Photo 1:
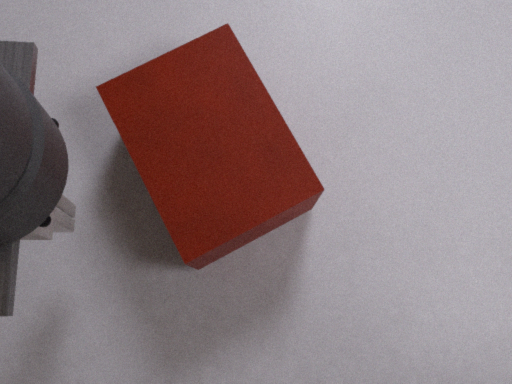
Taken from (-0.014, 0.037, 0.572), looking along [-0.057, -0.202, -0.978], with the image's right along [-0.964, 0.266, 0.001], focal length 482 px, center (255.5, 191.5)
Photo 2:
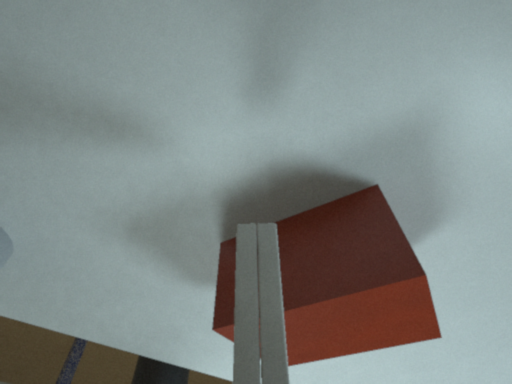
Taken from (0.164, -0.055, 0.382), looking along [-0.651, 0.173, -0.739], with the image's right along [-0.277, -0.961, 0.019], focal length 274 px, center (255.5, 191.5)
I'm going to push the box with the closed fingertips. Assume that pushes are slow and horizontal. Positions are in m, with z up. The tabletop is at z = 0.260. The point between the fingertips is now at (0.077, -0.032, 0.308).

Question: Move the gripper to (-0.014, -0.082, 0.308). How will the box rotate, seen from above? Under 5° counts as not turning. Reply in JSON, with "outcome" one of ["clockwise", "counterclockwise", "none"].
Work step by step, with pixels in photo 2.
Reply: The push goes from (256, 231) to (378, 307).
In photo 2, it goes mostly right.
The center of mass is at (322, 286). Projected to the push's height, it's at (327, 313).
The push's line passes above the center of mass.
Pushing right, above the center of mass, turns it clockwise.
Answer: {"outcome": "clockwise"}

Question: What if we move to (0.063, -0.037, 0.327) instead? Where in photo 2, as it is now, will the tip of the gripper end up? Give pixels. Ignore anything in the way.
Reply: (280, 288)

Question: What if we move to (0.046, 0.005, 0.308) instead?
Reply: (206, 282)

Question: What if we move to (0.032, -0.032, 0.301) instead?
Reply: (279, 271)

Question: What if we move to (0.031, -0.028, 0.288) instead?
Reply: (271, 254)

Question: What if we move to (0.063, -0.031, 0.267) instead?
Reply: (261, 190)

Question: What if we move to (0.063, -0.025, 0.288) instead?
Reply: (251, 220)

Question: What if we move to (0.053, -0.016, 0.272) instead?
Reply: (241, 214)
